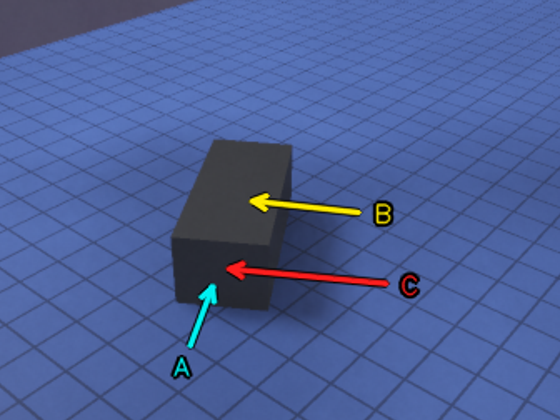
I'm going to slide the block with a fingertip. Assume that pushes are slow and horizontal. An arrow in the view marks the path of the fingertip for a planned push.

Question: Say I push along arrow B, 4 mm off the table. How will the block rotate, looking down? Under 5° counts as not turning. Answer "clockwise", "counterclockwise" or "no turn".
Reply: counterclockwise
